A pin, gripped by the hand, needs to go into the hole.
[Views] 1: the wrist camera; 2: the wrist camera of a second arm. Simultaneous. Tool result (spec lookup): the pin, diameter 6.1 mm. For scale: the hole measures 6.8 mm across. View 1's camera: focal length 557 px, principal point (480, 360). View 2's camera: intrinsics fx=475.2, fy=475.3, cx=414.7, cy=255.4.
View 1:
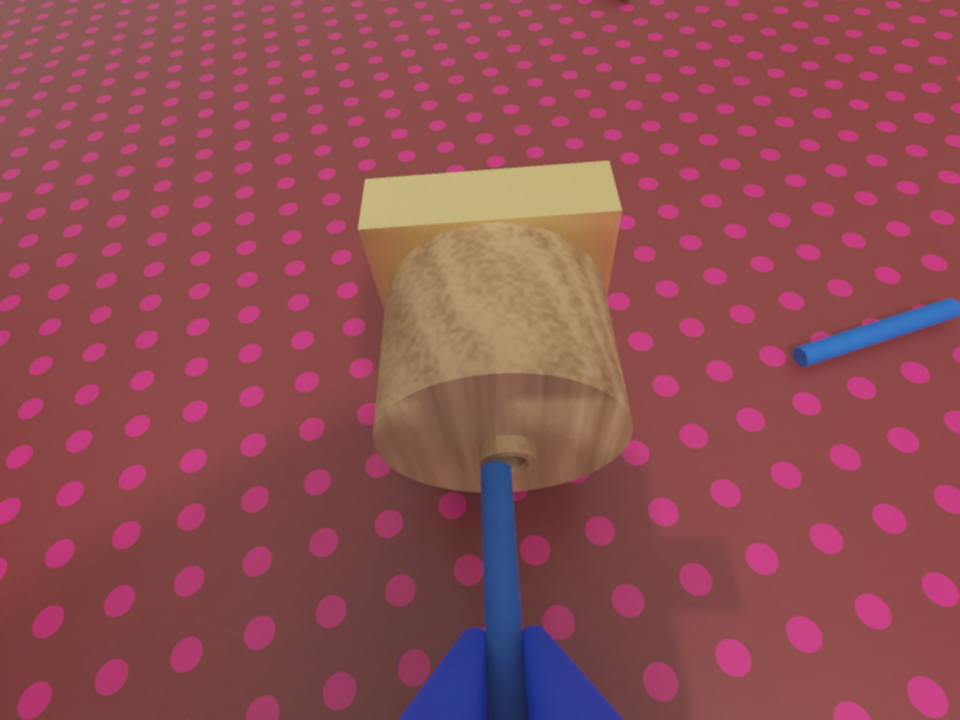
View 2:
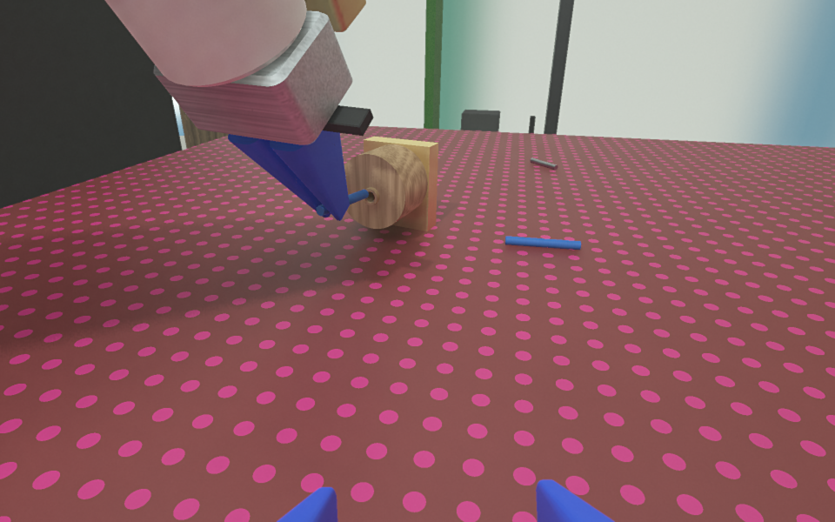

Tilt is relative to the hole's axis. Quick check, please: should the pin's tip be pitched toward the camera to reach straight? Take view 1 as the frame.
Yes
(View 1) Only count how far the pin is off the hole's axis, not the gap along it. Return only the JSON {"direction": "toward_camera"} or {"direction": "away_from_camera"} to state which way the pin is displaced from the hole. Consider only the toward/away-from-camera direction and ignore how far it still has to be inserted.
{"direction": "toward_camera"}
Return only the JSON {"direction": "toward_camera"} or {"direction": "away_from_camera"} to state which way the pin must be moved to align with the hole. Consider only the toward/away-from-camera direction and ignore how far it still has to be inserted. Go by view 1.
{"direction": "away_from_camera"}
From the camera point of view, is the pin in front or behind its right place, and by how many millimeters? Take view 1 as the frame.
In front, 2.4 mm
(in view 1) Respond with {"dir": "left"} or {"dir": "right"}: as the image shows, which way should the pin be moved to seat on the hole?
{"dir": "right"}
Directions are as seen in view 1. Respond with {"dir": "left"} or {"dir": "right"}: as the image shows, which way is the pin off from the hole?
{"dir": "left"}
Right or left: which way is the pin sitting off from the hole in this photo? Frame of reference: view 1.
left
